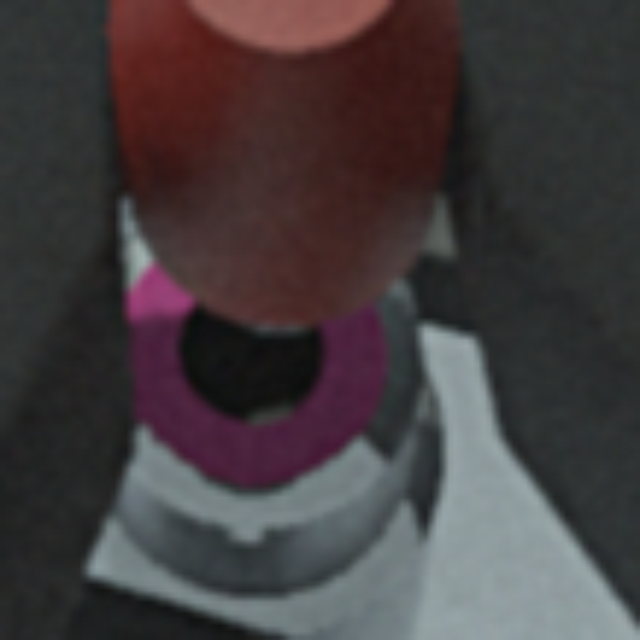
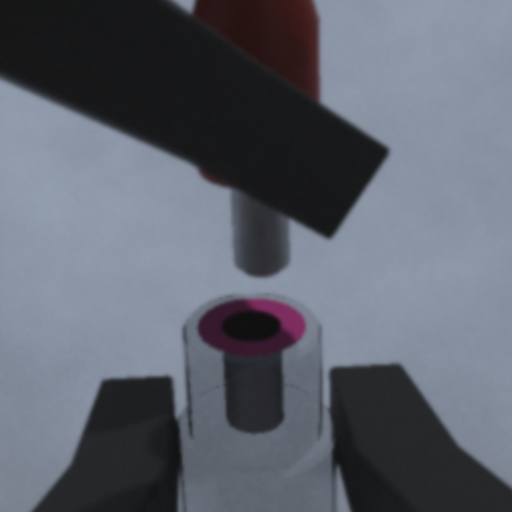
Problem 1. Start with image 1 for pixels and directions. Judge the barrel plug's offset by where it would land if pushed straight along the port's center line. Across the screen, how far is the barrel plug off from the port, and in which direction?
1 mm to the right

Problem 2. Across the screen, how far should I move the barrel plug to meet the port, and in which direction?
1 mm to the left

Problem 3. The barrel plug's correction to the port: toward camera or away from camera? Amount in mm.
Toward camera, 1 mm.

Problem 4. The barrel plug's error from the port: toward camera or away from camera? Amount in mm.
Away from camera, 1 mm.

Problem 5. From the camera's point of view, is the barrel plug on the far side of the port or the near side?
The far side
